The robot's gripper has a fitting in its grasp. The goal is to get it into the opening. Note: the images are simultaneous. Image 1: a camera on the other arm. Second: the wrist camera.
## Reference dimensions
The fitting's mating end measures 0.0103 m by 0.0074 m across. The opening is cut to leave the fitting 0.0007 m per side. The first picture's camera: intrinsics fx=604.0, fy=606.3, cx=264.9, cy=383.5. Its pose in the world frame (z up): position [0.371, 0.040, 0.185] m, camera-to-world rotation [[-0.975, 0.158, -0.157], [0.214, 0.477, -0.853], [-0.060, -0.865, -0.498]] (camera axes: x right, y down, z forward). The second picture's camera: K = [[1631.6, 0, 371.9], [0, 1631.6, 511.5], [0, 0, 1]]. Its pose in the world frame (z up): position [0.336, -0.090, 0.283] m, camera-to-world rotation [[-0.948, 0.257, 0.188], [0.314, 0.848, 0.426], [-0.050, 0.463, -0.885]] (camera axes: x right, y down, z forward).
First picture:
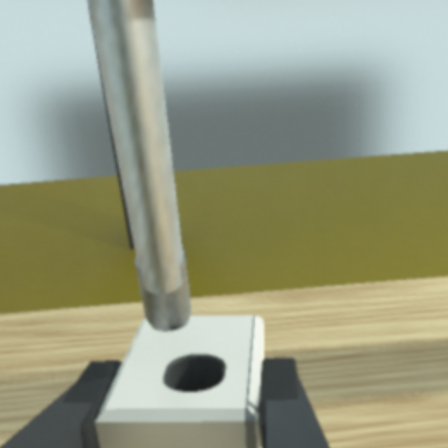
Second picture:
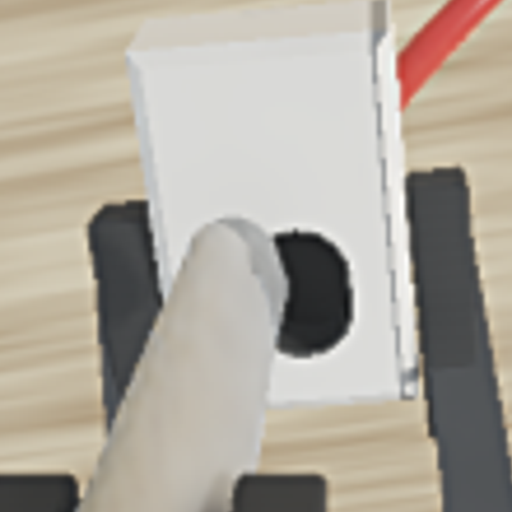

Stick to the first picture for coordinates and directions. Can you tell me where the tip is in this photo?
x=169, y=319
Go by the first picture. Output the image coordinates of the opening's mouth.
x=195, y=371
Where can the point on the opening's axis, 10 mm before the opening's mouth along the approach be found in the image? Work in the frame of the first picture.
x=190, y=313
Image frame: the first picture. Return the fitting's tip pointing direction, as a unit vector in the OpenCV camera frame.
[0.05, 0.83, 0.55]
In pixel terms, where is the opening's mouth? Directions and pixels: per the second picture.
x=300, y=294
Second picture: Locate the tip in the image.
x=241, y=263
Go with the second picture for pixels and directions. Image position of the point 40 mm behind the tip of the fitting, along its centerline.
x=180, y=493
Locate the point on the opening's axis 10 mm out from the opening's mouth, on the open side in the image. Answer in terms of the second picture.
x=295, y=334
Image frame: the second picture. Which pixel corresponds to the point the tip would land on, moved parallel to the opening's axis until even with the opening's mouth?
x=247, y=240
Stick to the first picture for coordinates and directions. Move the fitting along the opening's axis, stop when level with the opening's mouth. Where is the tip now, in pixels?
x=173, y=355
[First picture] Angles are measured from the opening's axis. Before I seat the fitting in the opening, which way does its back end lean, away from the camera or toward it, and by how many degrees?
Toward the camera, by 2.8 degrees.
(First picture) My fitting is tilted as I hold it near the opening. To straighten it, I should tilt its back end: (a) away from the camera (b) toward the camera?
a
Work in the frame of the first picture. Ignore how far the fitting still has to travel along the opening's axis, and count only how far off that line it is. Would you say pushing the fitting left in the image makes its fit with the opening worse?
Yes
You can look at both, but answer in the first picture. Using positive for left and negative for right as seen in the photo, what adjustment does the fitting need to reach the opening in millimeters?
-3.2 mm
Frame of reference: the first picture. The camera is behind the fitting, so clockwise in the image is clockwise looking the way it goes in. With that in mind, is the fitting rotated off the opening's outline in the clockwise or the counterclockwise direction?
It's rotated off in the counterclockwise direction.
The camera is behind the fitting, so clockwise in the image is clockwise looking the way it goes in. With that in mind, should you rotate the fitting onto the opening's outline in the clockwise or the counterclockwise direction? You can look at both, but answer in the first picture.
Rotate it in the clockwise direction.
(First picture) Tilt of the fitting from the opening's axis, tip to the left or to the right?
Right
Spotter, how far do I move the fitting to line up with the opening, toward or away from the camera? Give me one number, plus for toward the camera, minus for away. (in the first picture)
+6.3 mm
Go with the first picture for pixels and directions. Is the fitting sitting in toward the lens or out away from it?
out
